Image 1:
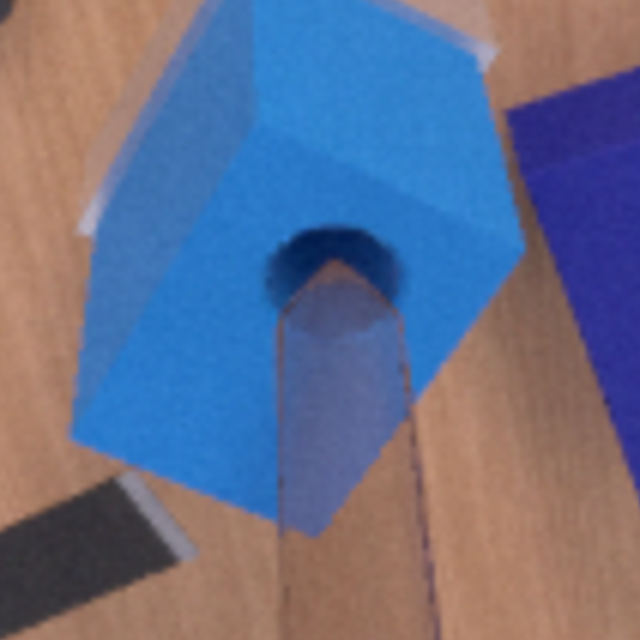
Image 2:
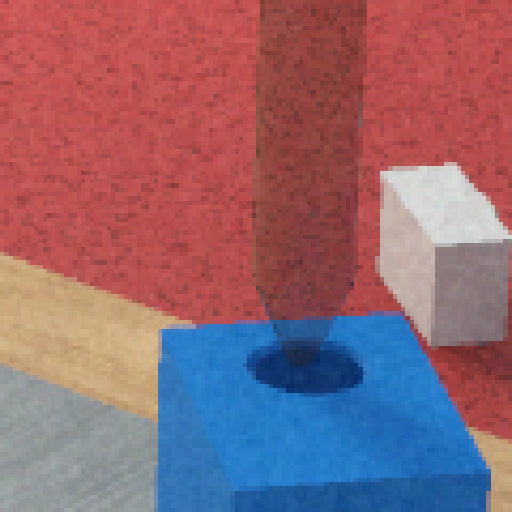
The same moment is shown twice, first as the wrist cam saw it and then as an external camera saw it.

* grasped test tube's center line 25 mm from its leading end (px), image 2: (306, 202)
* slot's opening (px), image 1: (333, 287)
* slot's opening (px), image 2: (308, 366)
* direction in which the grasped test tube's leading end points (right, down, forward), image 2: [-0.07, 0.87, 0.48]
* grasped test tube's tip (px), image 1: (334, 273)
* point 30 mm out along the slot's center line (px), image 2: (315, 175)
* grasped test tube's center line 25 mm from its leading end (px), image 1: (344, 396)
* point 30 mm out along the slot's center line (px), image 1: (344, 438)
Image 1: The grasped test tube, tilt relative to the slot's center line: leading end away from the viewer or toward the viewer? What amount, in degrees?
0°
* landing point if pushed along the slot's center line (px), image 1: (334, 273)
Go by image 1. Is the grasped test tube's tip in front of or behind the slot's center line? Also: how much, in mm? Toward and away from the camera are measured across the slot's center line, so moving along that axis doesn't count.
in front, 2 mm
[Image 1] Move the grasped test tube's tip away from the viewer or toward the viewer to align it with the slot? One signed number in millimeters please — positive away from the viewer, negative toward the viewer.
2
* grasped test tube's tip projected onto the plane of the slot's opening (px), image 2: (300, 361)
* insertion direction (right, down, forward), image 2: [-0.07, 0.87, 0.48]
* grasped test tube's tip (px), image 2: (300, 360)
